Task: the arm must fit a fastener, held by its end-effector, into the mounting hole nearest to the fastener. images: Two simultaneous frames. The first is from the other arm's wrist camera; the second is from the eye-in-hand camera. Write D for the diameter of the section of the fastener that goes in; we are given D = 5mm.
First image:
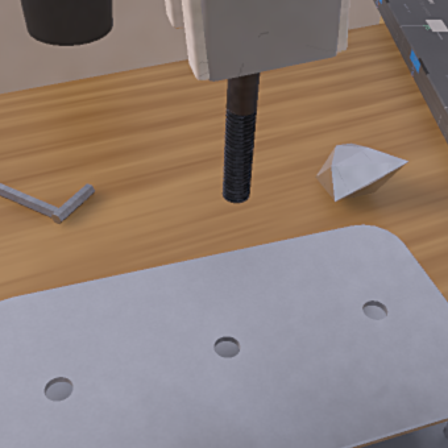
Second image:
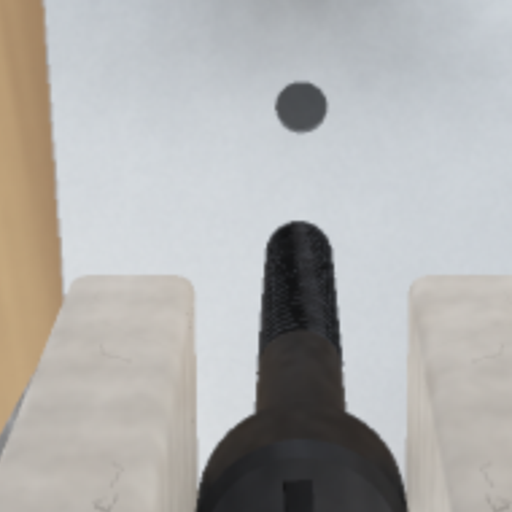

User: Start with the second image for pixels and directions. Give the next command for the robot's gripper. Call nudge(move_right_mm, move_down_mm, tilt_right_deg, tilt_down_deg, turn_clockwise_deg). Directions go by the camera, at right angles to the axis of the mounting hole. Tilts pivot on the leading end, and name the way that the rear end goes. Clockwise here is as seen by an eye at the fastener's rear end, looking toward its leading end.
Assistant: nudge(0.2, 0.0, 0, 0, 0)
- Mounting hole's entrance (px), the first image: (227, 347)
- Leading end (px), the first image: (236, 195)
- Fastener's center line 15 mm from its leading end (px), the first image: (240, 122)
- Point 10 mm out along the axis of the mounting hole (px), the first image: (228, 317)
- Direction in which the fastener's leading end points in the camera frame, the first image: [-0.04, 0.73, 0.69]
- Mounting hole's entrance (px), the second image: (301, 107)
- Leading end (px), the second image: (298, 252)
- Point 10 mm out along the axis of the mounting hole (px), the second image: (301, 131)
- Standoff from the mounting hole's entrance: 42.9 mm
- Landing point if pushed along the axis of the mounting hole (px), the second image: (299, 107)
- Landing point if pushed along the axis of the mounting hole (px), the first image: (226, 346)
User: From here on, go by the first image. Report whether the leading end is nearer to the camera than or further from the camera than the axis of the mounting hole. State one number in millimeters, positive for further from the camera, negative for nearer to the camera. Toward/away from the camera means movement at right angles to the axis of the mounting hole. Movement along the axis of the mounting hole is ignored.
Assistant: 0.2
